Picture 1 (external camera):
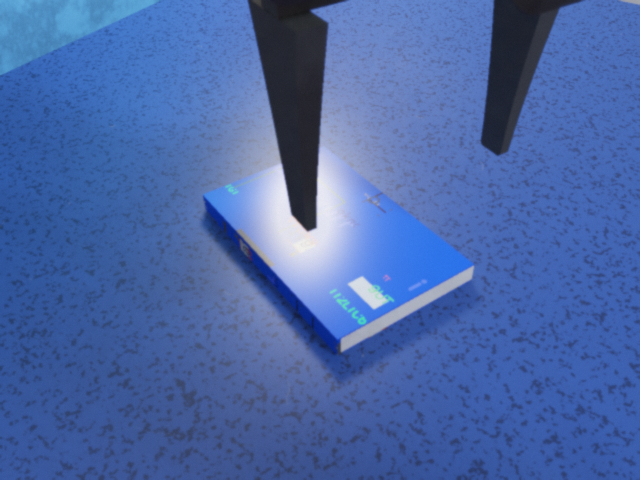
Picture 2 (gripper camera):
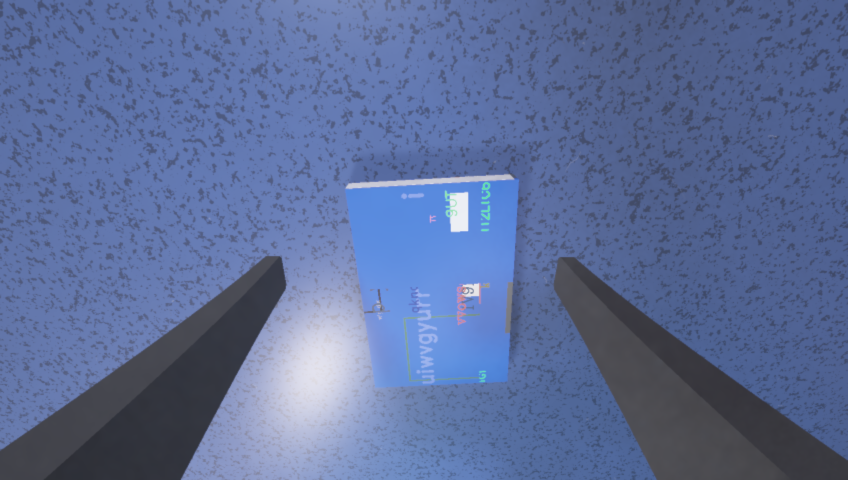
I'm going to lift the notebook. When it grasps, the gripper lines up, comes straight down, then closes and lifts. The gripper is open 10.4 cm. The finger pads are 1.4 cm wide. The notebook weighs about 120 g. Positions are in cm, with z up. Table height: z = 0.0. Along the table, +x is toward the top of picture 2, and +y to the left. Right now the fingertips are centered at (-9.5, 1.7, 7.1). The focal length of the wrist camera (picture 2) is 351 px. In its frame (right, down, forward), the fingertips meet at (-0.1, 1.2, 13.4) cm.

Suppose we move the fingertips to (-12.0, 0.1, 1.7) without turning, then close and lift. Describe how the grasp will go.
The fingers miss it, and close on air.
